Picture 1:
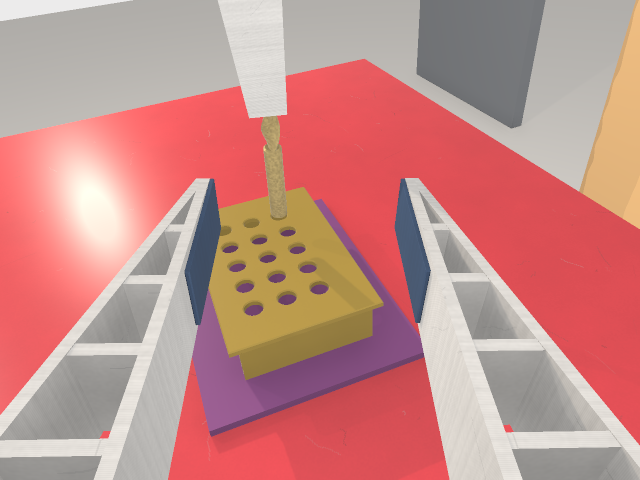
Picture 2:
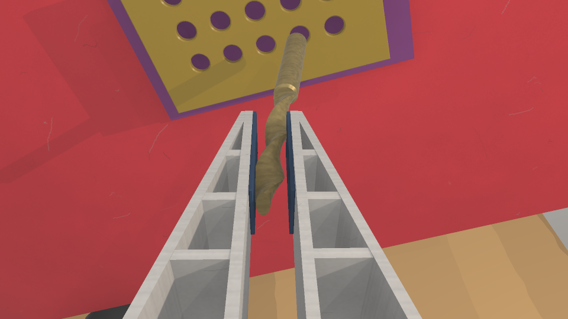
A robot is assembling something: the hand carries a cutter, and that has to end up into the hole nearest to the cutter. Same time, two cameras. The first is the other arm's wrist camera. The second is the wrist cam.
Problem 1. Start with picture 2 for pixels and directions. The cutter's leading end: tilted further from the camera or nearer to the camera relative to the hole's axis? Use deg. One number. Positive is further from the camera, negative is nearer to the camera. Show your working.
If it were straight, the cutter would be seen about 24° from end-on
It's seen about 26° from end-on
Its tail end leans 26 - 24 = 2° further from the camera, so its leading end points nearer to the camera
Final answer: -2
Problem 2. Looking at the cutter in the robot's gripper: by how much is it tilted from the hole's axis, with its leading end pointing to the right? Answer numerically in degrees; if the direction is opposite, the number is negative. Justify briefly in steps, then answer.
Leading end at (296, 41)
50 mm back along its center line: (279, 127)
If it were straight, that would be at (306, 122)
The difference has a component of 27.6 px to the left
At about 3.9 px/mm, that's 27.6 / 3.9 = 7.1 mm
Its tail end leans asin(7.1 / 50) = 8° that way, so its leading end points to the right
Final answer: 8
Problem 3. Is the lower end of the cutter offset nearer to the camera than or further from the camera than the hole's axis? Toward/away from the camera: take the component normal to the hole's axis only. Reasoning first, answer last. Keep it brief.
Picture 2: leading end at (296, 41), hole at (299, 36)
Picture 1: leading end at (279, 213), hole at (287, 230)
Let g be the gap along the axis, d the offset away from picture 2's camera, and s the offset to the right in picture 2
s ≈ -1.3 mm
In picture 2 it looks 1.6 mm out along the axis: 0.39 g + 0.92 d + 0.01 s = 1.6
In picture 1 it looks 7.7 mm out along the axis: 0.8 g + 0.06 d + 0.6 s = 7.7
Solving: g = 10.8 mm, d = -2.8 mm
Final answer: nearer
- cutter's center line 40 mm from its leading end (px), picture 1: (271, 134)
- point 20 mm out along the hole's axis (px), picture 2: (302, 60)
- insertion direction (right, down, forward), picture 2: [-0.03, -0.63, 0.78]
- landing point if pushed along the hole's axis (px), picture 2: (295, 29)
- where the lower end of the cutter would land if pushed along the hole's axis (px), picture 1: (282, 233)
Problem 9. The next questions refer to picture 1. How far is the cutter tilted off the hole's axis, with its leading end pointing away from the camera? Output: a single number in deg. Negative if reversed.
8
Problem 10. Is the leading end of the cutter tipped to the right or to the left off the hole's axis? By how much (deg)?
left, 2 degrees
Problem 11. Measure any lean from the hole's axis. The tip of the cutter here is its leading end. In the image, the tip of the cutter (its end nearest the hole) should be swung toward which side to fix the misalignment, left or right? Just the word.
right
